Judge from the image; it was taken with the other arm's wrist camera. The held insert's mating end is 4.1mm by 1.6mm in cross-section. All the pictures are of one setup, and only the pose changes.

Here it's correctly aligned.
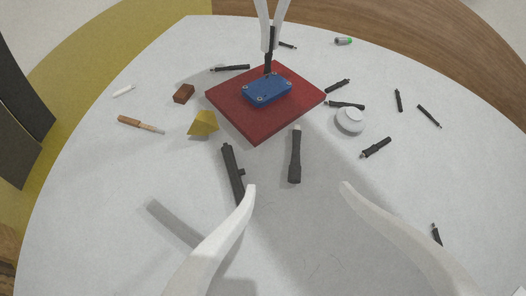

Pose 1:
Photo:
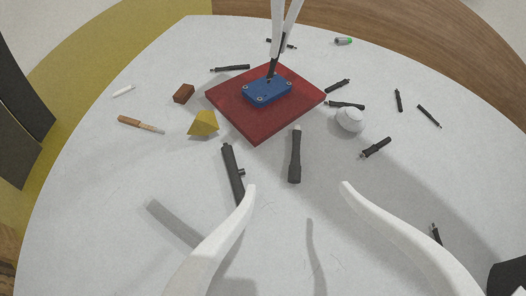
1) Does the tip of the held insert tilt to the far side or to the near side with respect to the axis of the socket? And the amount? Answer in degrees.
Near side, 4°

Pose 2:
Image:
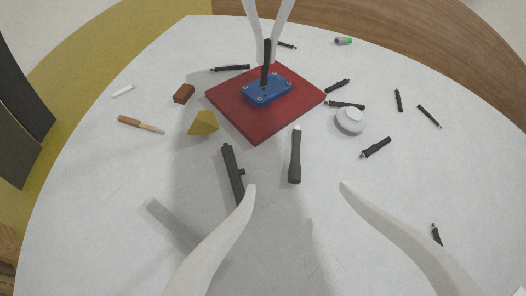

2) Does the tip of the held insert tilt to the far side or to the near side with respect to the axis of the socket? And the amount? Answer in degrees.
0°

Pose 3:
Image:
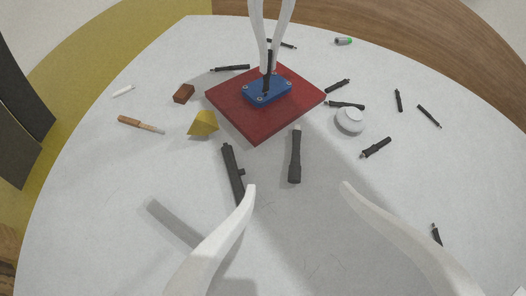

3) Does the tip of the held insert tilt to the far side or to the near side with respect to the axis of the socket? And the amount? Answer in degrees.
0°

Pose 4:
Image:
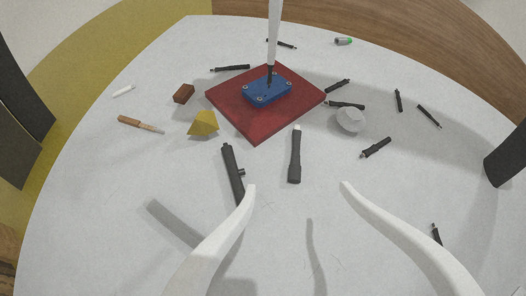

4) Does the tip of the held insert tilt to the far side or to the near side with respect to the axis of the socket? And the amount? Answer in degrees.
Near side, 2°

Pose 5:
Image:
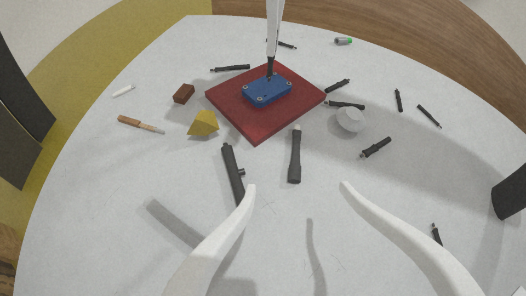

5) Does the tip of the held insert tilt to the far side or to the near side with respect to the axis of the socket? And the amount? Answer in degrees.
0°

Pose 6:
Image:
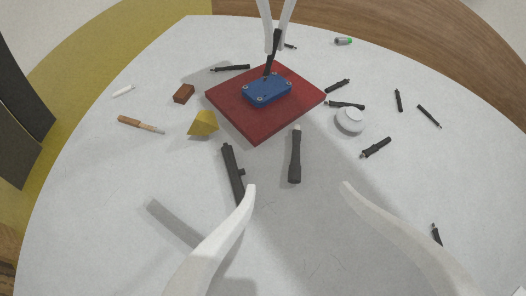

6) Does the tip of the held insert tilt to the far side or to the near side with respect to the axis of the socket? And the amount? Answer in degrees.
Near side, 8°

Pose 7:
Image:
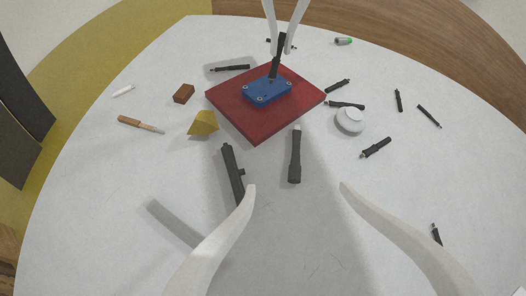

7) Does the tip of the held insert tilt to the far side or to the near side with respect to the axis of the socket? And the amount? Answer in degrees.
Near side, 17°
